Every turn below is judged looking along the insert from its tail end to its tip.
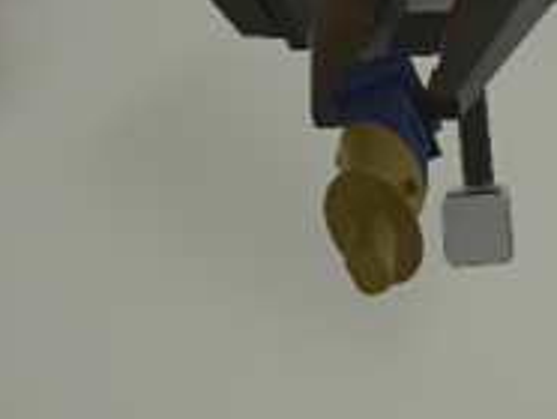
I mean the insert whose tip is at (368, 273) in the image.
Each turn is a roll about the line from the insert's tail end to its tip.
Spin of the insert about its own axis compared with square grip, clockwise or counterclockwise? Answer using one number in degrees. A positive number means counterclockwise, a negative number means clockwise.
-16
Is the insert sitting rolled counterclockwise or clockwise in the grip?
Clockwise
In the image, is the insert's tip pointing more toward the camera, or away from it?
Toward
